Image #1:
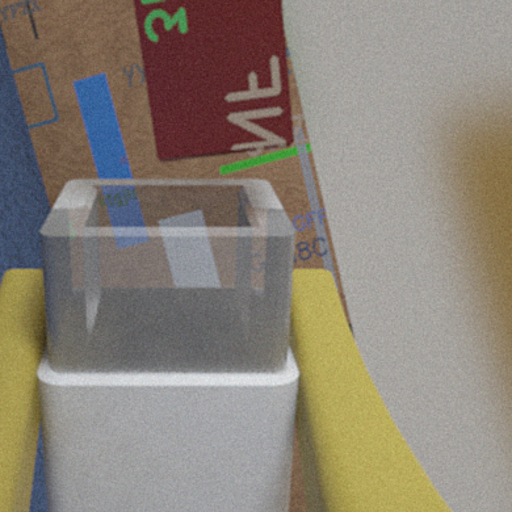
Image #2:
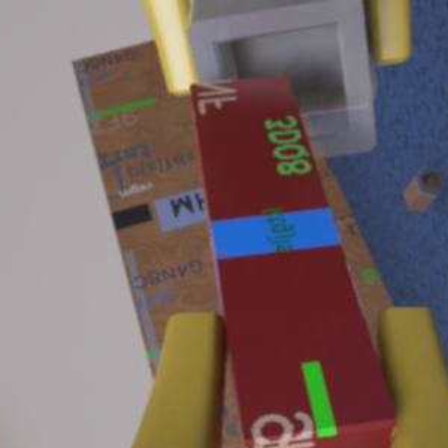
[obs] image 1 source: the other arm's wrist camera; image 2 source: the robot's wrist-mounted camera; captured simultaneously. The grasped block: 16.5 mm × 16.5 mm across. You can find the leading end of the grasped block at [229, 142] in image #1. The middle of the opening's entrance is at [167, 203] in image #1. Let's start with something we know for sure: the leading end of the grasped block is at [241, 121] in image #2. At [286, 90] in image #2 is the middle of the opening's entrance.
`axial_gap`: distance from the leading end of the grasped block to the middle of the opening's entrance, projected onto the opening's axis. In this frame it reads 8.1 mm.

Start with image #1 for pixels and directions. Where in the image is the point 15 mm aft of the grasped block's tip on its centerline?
[214, 20]
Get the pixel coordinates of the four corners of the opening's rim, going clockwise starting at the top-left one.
[97, 186], [238, 186], [253, 225], [82, 225]
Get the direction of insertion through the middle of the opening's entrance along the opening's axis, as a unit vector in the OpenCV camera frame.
[0.00, 0.93, 0.38]
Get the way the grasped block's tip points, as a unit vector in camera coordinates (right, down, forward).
[0.15, 0.92, 0.36]
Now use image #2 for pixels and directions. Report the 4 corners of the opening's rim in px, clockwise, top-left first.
[217, 45], [336, 26], [350, 132], [241, 147]
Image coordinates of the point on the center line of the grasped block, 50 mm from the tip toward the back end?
[284, 314]
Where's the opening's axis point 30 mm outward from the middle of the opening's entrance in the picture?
[287, 189]
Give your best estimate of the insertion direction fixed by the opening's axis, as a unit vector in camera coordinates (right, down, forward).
[-0.01, -0.72, 0.69]
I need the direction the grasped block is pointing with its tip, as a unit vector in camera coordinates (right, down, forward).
[-0.16, -0.70, 0.69]
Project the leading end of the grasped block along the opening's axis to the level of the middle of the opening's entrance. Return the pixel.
[242, 97]
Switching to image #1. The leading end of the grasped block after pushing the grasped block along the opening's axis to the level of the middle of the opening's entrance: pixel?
[227, 203]
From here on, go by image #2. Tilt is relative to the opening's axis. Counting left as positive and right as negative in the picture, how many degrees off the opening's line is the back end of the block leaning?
-8°
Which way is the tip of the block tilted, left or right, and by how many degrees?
Left, 8 degrees
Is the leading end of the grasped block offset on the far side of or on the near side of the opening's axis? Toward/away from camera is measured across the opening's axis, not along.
Far side
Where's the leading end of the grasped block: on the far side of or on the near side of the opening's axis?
Far side
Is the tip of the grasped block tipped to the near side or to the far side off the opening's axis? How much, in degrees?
Far side, 1 degree
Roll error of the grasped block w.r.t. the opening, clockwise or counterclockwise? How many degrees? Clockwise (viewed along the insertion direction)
Clockwise, 8 degrees
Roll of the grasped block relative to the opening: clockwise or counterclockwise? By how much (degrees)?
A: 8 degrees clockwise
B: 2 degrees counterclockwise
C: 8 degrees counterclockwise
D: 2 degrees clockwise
A
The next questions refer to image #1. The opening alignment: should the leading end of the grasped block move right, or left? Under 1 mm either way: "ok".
Left
